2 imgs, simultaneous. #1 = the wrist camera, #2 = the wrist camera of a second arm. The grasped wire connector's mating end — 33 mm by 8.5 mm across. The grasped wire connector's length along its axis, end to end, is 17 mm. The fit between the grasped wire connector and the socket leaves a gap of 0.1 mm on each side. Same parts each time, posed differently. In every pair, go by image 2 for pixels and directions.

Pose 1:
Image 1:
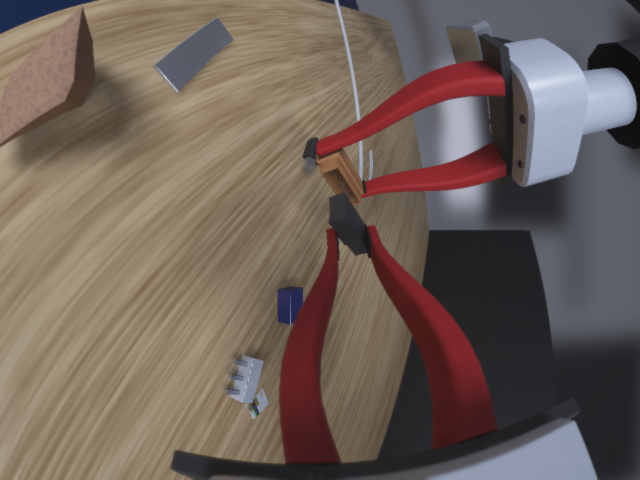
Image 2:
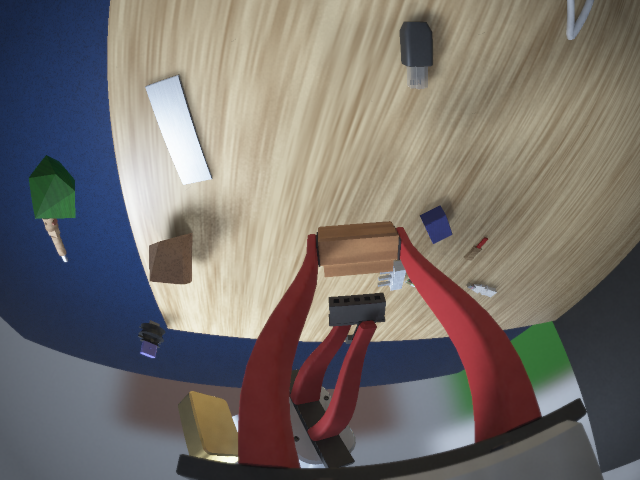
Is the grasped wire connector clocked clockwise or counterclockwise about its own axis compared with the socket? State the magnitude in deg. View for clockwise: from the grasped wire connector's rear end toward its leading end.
0°
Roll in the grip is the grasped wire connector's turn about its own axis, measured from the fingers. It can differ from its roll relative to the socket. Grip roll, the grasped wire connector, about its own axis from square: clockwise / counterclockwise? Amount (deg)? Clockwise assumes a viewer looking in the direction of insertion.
24° counterclockwise
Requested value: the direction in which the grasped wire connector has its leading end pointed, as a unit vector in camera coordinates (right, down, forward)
[-0.08, -0.85, -0.52]
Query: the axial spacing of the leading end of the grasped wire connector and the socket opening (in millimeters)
20

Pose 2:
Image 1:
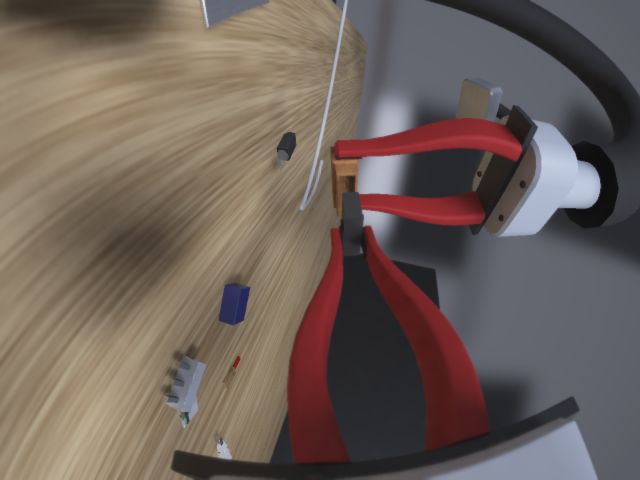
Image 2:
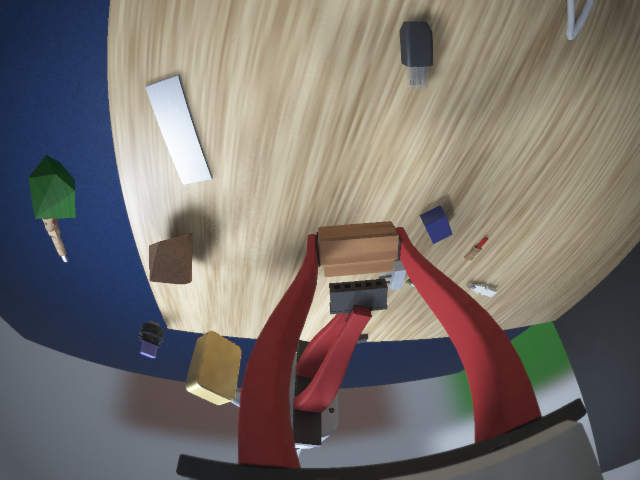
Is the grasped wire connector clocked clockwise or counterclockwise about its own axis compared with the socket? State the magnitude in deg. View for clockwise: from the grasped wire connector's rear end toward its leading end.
0°
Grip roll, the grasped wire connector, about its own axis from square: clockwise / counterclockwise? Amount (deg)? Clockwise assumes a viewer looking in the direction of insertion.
0°
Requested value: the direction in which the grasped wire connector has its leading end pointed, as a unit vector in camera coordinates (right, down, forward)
[-0.09, -0.86, -0.50]
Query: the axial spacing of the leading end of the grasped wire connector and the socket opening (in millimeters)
12

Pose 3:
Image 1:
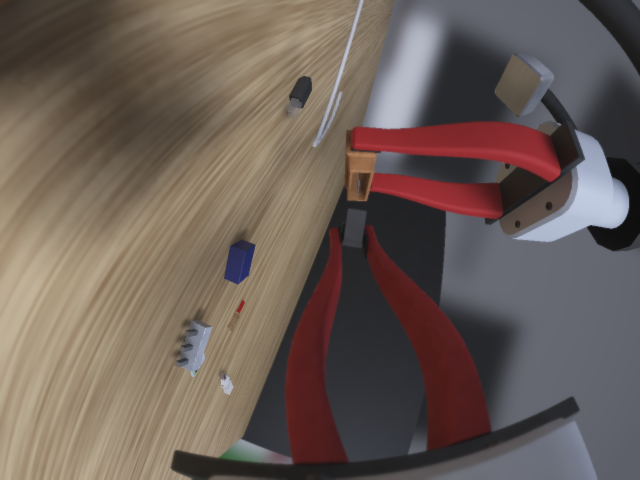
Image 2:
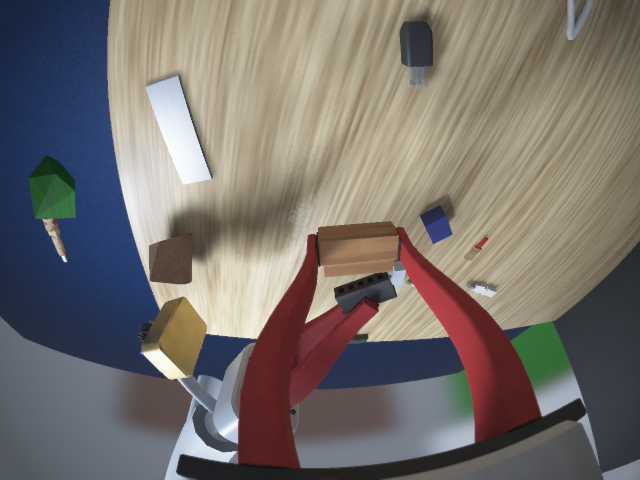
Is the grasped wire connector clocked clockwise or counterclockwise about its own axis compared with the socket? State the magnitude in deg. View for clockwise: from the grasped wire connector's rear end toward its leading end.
0°
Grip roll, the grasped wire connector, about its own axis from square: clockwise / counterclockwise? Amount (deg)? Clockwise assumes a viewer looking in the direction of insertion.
4° counterclockwise
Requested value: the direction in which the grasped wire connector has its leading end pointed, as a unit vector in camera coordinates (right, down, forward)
[-0.42, -0.72, -0.55]
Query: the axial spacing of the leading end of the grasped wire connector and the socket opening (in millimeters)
12

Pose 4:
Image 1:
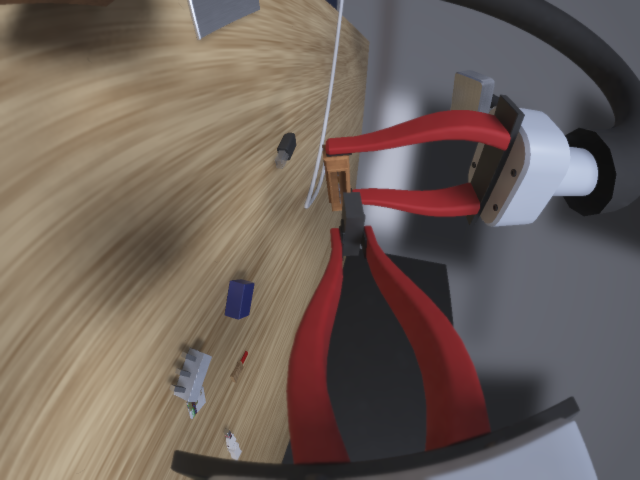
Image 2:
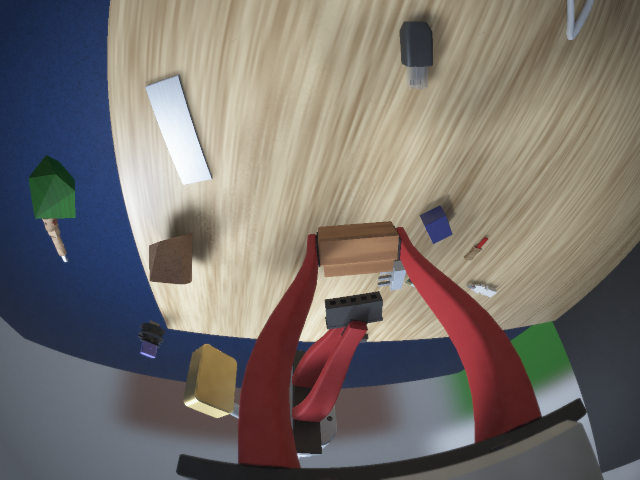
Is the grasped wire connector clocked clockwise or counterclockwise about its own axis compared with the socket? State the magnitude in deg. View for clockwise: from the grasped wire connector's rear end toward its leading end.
6° clockwise
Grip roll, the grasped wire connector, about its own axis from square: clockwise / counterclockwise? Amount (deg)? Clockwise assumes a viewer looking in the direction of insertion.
2° clockwise
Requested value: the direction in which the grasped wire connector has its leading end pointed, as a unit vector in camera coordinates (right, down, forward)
[-0.09, -0.86, -0.50]
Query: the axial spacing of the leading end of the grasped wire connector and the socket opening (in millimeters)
19

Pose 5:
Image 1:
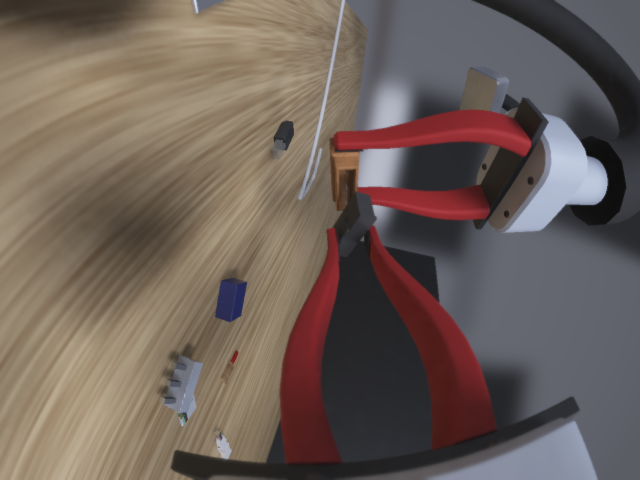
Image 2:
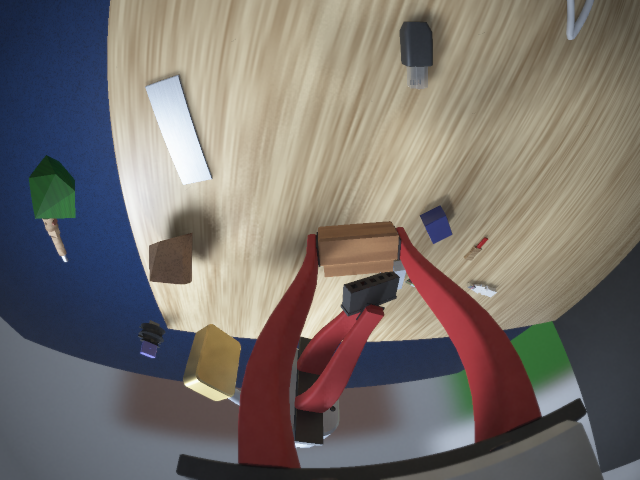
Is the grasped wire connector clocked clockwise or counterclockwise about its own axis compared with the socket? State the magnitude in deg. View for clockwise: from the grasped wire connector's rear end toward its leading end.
24° clockwise
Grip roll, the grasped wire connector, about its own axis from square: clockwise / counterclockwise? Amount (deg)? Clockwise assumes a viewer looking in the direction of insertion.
24° clockwise
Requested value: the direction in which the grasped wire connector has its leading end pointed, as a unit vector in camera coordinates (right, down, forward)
[0.00, -0.87, -0.50]
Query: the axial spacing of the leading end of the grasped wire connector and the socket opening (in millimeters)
9
